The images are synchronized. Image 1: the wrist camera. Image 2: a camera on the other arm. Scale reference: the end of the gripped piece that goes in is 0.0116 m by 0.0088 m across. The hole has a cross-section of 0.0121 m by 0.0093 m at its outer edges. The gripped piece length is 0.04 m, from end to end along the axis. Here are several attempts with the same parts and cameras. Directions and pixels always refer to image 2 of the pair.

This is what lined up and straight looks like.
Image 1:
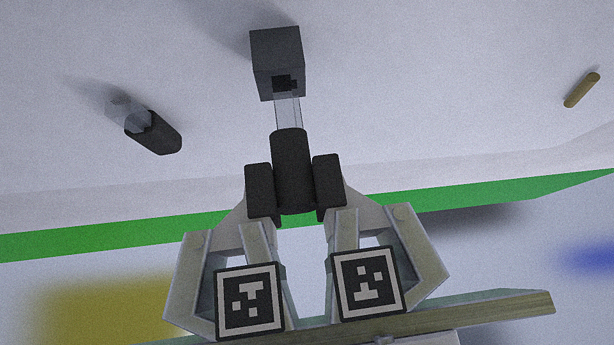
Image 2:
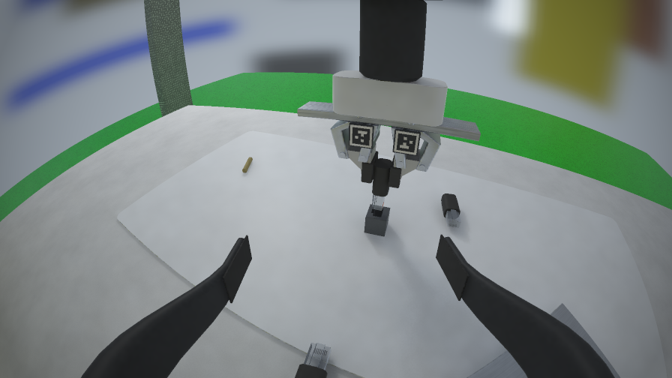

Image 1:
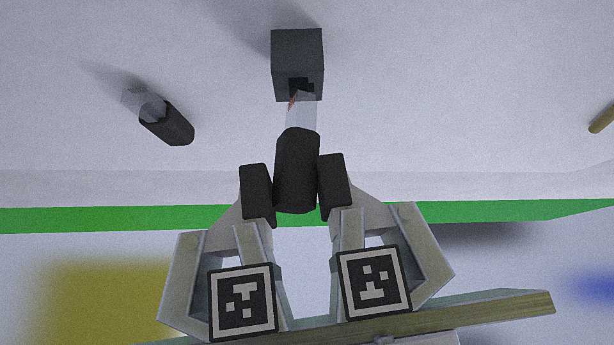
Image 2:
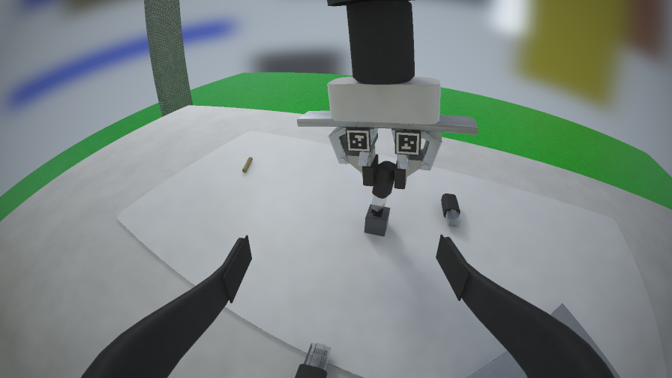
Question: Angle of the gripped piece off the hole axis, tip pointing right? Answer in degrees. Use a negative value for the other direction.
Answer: -6

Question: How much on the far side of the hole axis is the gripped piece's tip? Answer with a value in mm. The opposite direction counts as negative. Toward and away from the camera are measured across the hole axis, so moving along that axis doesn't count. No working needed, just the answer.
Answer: 1

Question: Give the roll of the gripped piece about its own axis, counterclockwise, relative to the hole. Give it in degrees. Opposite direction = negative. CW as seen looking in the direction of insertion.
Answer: -23

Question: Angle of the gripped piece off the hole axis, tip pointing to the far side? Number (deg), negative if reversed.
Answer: 1

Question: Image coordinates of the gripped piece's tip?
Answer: [378, 207]

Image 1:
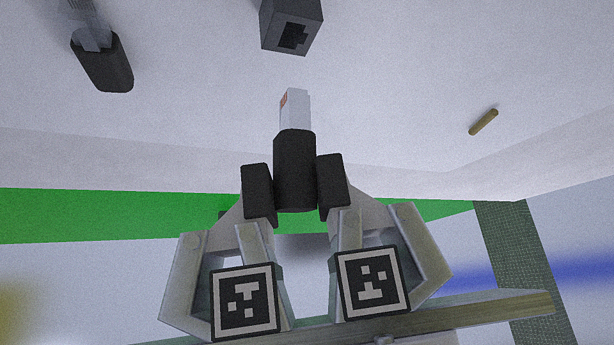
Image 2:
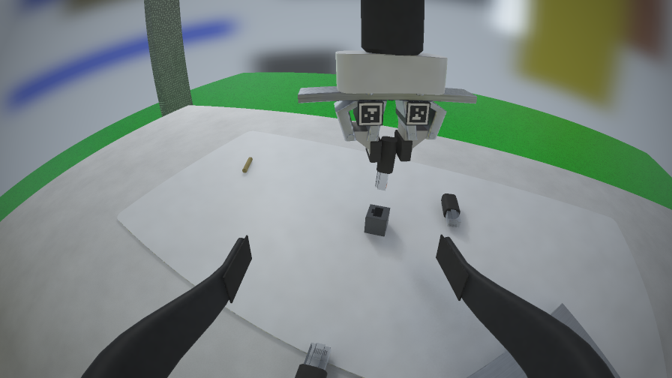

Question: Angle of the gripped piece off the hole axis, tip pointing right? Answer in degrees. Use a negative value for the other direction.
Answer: -3

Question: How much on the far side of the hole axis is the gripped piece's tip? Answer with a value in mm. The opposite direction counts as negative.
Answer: 4

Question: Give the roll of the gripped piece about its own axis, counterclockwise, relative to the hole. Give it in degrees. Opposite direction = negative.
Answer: 1

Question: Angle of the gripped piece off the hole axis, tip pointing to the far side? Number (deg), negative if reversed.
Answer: -8

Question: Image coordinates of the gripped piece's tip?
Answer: [382, 187]

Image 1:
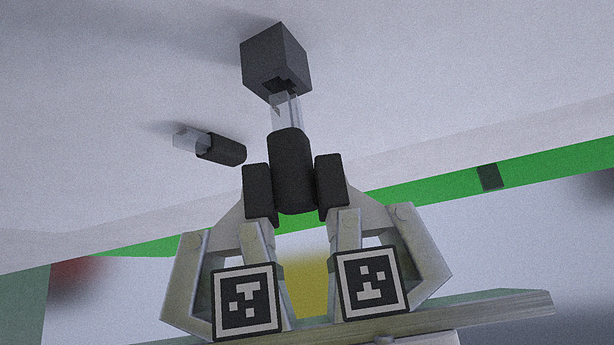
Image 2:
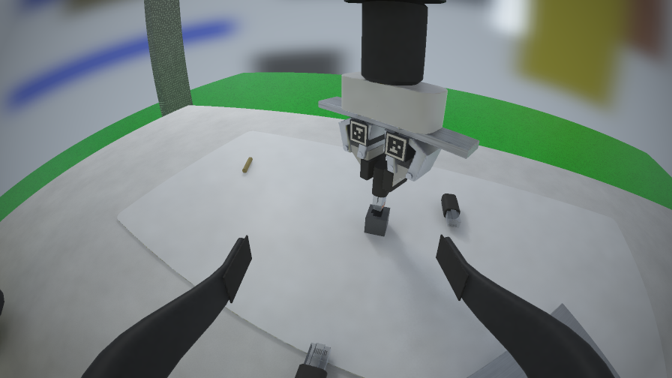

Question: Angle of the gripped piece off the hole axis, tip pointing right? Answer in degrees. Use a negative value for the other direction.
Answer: 0

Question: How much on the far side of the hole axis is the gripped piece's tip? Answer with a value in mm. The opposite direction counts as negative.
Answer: 2

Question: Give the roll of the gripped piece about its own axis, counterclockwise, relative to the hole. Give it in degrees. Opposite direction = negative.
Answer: -10

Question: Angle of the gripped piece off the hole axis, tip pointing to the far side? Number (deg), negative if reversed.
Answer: 0

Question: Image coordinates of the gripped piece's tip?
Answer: [379, 206]

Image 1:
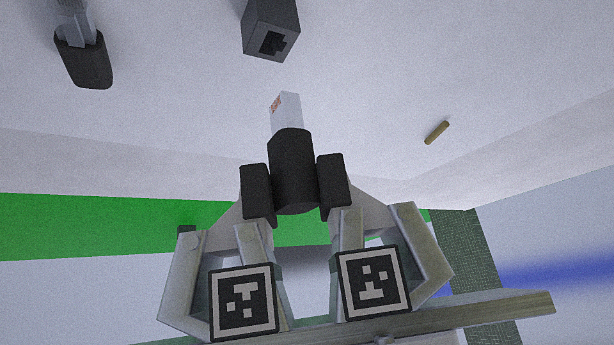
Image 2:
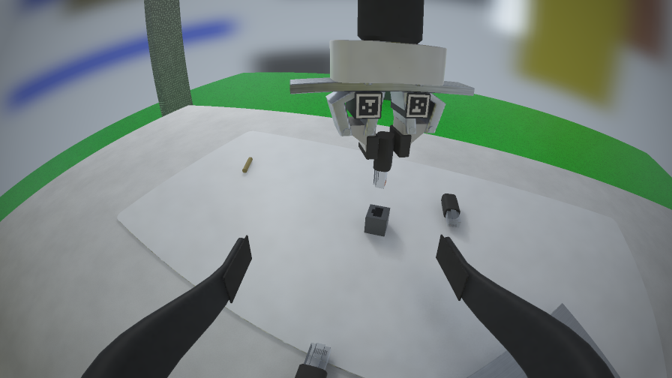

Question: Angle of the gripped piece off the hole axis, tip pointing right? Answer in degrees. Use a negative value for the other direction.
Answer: 0

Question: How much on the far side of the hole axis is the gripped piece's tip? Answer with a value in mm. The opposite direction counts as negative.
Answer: -3

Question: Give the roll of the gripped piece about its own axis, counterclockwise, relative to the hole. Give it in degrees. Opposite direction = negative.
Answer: -1

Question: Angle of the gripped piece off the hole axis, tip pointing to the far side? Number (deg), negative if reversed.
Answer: -2

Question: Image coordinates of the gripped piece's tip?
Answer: [380, 184]
